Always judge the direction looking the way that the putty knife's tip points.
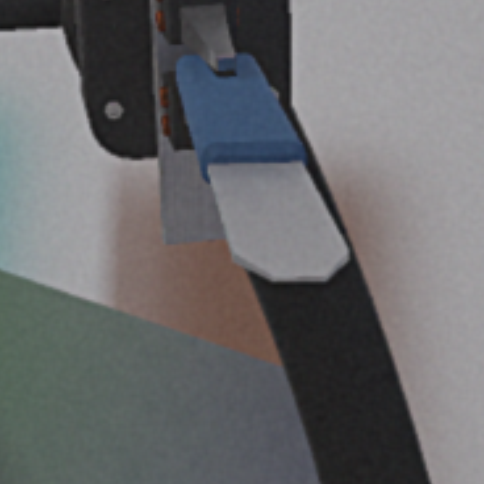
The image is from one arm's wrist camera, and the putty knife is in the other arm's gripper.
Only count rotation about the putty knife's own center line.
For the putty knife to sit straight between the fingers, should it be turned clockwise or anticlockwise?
Clockwise
